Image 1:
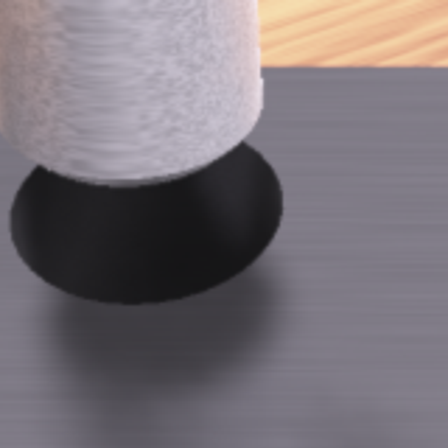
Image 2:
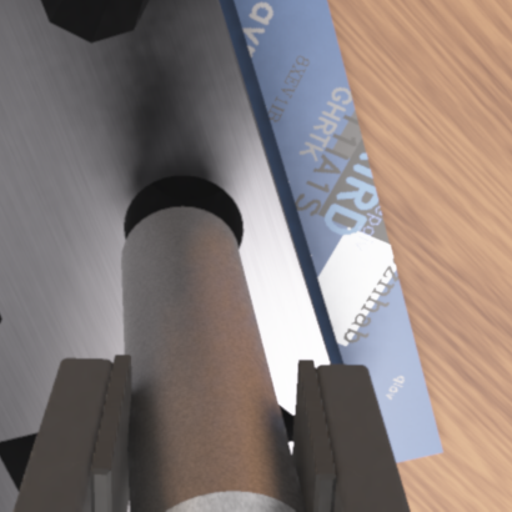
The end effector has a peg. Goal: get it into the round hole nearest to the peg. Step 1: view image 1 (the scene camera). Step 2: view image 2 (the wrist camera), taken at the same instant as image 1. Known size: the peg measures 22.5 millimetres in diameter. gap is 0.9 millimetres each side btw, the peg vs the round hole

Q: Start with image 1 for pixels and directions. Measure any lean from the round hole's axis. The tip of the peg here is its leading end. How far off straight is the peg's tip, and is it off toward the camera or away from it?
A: 6°, toward the camera
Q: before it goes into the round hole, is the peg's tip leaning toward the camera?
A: yes
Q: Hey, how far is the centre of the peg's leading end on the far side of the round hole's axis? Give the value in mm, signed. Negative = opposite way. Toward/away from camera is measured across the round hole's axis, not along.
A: -0.4
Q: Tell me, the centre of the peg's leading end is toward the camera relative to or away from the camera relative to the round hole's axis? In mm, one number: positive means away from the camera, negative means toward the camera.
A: -0.4
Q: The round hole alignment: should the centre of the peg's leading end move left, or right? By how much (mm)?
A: right, 0.2 mm
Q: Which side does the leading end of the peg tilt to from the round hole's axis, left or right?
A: left
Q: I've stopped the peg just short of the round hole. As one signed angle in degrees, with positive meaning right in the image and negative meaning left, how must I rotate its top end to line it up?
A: -3°
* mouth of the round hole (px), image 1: (146, 209)
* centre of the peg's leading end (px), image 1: (130, 123)
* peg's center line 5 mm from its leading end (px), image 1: (125, 71)
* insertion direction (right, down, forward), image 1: [0.03, 0.61, 0.79]
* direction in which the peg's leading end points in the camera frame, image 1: [-0.01, 0.69, 0.72]
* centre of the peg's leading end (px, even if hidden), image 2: (179, 254)
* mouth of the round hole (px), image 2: (183, 229)
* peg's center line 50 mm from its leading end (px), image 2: (204, 425)
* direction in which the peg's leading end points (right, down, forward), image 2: [-0.10, -0.46, 0.88]
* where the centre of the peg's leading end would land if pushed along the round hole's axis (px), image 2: (181, 229)
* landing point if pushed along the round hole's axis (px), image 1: (144, 212)
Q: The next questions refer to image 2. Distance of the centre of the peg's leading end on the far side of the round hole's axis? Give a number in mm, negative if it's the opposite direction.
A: 0.1
